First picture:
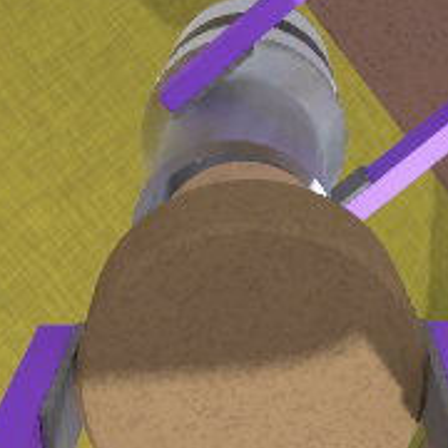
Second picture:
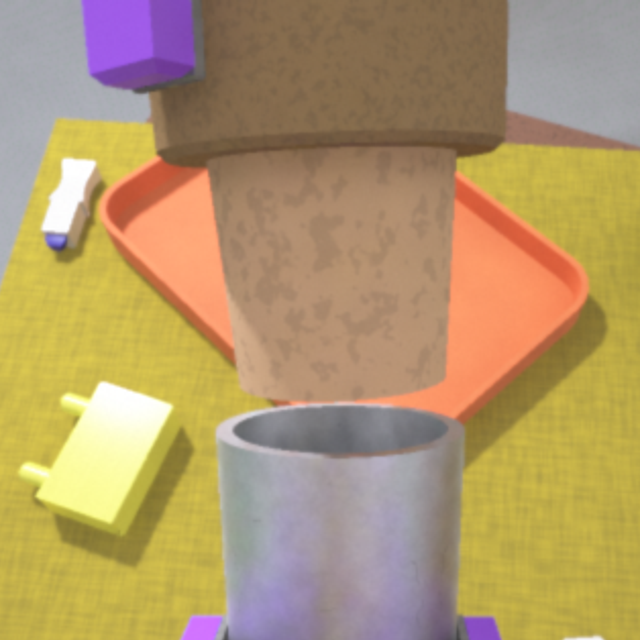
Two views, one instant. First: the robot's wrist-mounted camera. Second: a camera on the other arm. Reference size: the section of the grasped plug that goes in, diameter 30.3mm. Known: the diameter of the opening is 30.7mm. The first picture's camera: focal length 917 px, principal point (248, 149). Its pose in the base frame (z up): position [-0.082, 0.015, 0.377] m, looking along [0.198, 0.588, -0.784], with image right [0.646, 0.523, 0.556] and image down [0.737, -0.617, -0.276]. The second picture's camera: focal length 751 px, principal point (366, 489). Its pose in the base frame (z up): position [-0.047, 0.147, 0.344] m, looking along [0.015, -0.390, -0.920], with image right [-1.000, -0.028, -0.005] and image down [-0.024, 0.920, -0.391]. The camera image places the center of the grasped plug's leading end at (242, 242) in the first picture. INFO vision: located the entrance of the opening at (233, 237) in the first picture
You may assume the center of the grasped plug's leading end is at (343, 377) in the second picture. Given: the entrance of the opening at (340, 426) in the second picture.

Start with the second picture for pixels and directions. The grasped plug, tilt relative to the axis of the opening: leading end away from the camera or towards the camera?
Away
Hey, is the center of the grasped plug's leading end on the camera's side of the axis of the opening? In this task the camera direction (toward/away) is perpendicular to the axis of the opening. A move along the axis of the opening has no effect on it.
Yes
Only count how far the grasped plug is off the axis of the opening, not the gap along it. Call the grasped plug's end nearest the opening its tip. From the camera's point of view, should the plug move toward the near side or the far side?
Toward the far side.
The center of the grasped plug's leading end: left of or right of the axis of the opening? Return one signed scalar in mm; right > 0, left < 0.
+0.4
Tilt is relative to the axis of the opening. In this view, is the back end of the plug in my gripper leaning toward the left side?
Yes
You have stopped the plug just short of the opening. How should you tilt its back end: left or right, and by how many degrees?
Right, 2.4°
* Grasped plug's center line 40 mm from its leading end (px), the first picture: (252, 373)
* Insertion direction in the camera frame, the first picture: [0.03, -0.30, 0.95]
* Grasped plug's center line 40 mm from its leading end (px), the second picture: (326, 44)
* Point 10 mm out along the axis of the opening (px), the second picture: (340, 356)
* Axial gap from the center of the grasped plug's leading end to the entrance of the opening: 7.4 mm
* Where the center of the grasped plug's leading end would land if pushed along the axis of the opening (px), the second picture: (343, 430)
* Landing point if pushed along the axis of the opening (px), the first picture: (244, 225)
